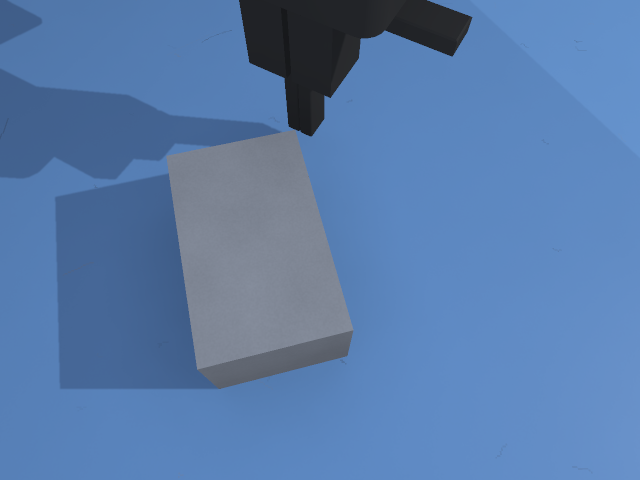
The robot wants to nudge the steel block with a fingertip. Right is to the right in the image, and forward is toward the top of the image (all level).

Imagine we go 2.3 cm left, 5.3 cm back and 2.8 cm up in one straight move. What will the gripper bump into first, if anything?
The steel block
